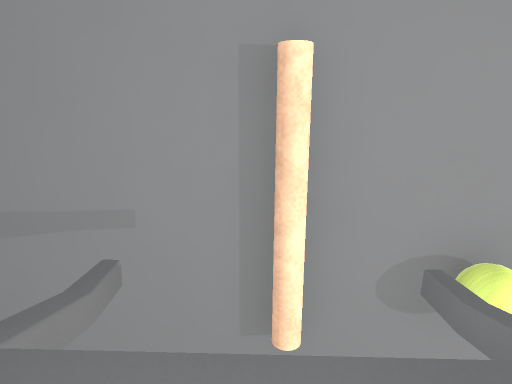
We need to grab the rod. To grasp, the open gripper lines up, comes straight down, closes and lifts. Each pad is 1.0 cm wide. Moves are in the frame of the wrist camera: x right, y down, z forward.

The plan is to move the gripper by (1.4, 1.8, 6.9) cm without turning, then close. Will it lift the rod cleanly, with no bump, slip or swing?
No

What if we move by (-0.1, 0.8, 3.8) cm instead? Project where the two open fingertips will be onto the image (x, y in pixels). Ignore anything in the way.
(152, 271) and (381, 278)

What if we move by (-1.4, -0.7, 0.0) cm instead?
(82, 253) and (383, 262)

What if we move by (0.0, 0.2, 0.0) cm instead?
(121, 280) and (422, 289)

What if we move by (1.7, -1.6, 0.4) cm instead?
(173, 227) and (463, 237)
